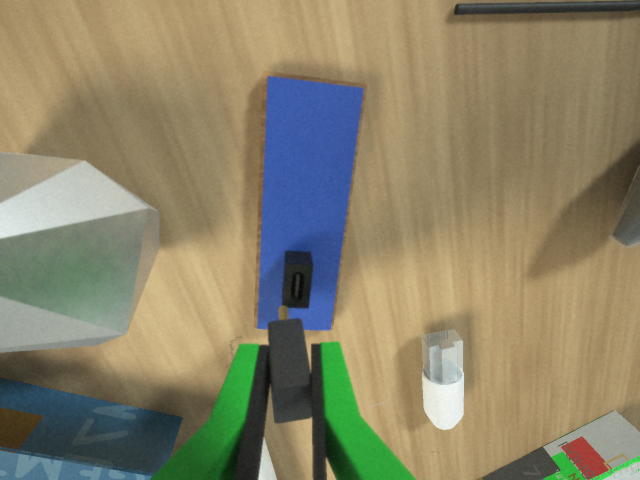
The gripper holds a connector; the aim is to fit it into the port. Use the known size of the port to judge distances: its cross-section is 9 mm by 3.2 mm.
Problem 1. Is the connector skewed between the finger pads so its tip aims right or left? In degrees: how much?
left, 8°

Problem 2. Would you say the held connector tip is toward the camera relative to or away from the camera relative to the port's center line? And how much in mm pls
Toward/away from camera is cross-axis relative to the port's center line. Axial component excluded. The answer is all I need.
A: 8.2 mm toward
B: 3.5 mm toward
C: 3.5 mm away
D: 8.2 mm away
D

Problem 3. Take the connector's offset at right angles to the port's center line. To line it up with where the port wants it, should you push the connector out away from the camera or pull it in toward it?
Pull in

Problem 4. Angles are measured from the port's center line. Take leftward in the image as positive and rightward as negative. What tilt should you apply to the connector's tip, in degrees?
-4°

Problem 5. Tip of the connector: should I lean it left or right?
Right.

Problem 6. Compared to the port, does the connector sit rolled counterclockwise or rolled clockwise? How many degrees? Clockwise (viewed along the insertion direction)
counterclockwise, 6°

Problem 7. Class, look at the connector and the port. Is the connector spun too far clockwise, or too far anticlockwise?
anticlockwise

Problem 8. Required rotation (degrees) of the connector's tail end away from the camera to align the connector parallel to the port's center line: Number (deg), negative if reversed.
-12

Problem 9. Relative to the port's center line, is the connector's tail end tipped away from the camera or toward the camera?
away

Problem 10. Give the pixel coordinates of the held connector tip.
(283, 316)

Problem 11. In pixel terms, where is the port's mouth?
(297, 287)

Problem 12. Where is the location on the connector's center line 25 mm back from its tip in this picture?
(292, 404)

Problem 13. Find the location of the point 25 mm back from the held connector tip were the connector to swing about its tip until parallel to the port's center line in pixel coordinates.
(283, 388)

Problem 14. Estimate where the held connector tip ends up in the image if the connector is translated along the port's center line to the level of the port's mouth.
(283, 314)
